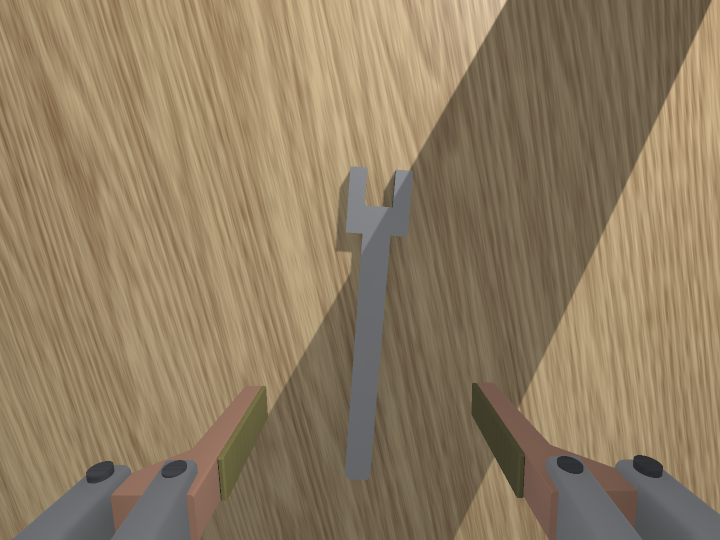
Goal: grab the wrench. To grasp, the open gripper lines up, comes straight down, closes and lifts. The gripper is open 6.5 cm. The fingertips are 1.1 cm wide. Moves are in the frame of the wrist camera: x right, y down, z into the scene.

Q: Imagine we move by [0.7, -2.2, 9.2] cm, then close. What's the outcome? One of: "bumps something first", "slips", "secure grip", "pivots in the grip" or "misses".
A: secure grip

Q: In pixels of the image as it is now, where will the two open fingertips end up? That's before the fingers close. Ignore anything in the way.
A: [321, 304] and [433, 301]

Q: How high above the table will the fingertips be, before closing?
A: 0.3 cm
